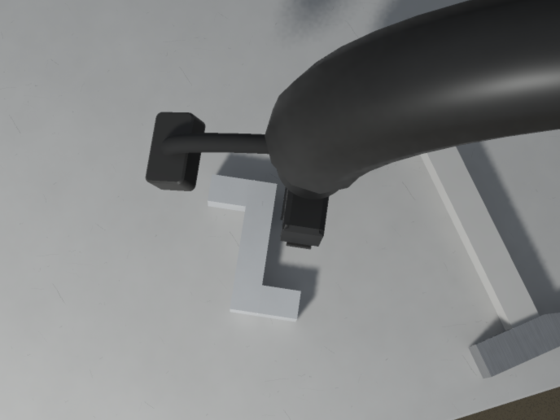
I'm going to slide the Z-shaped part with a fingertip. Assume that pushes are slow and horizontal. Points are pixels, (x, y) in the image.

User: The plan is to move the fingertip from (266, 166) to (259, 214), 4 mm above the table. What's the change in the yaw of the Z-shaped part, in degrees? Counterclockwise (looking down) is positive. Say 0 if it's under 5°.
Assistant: 0
